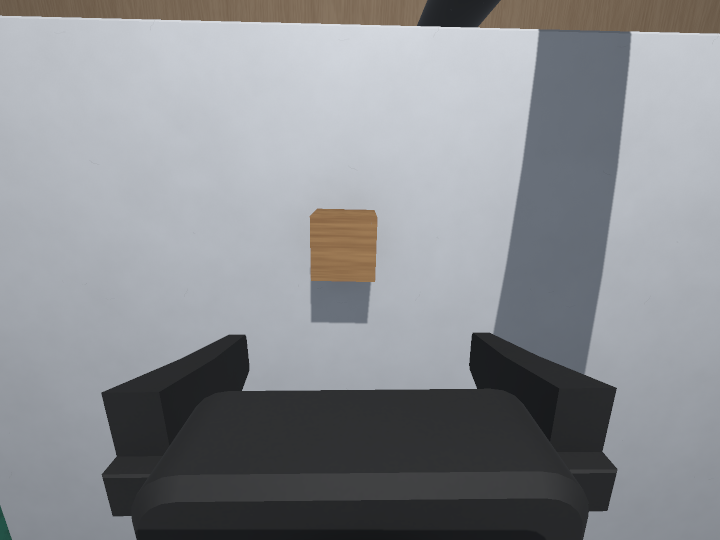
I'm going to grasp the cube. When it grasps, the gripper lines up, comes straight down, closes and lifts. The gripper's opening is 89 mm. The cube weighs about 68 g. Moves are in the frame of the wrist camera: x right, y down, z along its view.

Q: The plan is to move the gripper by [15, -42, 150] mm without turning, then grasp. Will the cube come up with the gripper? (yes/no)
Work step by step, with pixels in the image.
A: Open fingertips: [324, 258] and [432, 257]
Their height above the table: 19 mm
Way in: a finger hits the cube at [314, 276].
Answer: no
